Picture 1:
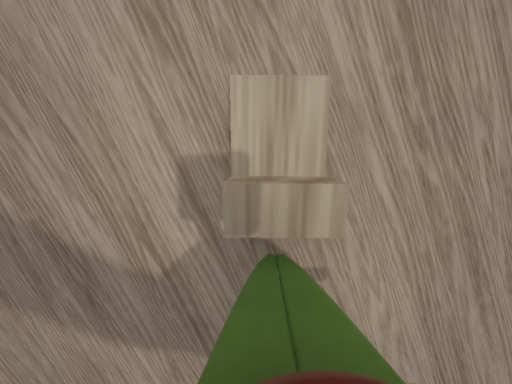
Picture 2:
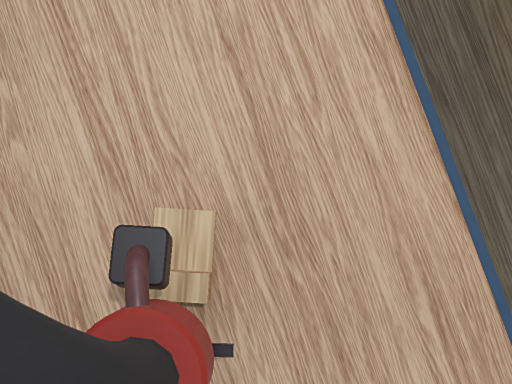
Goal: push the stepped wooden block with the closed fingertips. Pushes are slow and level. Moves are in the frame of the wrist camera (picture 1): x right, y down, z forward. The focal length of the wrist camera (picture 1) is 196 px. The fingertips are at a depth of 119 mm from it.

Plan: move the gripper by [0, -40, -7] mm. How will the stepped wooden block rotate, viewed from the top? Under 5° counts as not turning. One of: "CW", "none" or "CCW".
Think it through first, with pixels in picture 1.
The push goes from [275, 256] to [276, 190].
In picture 1, it goes mostly up.
The center of mass is at [278, 167].
The push's line passes through the center of mass.
Pushing up, through the center of mass, slides it with almost no turn.
Answer: none

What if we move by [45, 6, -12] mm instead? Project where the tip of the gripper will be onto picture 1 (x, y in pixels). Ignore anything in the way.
[359, 273]

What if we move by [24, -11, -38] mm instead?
[343, 259]

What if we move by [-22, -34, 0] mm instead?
[239, 201]

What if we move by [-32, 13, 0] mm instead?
[221, 277]
